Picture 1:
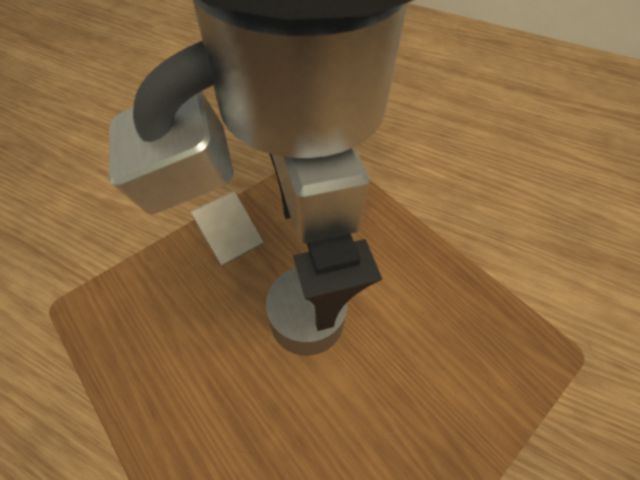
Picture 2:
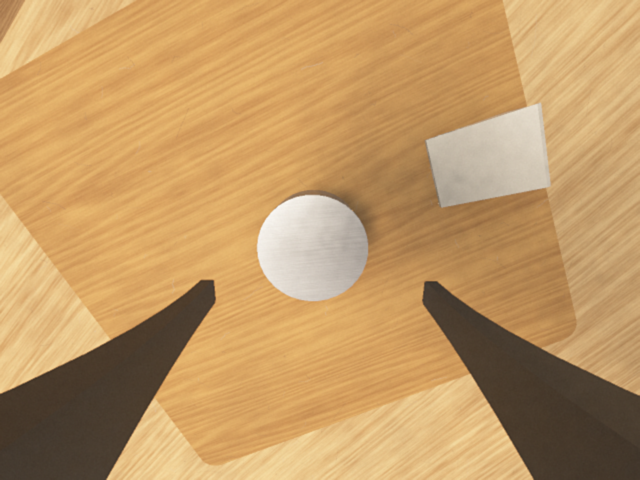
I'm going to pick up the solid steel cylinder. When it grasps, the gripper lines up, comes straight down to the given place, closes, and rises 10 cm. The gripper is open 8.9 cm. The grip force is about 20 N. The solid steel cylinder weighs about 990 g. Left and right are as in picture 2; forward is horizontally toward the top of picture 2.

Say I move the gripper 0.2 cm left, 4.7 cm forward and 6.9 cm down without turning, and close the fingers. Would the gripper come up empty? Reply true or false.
true

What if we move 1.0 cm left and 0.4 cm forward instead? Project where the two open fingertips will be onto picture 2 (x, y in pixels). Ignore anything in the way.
(189, 280) and (400, 281)

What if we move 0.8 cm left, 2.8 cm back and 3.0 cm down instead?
(224, 312) and (384, 313)

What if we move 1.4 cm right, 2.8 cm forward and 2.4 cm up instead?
(224, 243) and (503, 245)

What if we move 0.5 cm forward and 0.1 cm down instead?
(214, 279) and (423, 281)

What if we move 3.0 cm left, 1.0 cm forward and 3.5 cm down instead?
(180, 243) and (345, 245)

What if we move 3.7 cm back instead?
(223, 362) and (415, 363)

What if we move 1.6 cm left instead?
(176, 290) and (385, 291)

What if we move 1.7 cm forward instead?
(211, 253) and (427, 254)
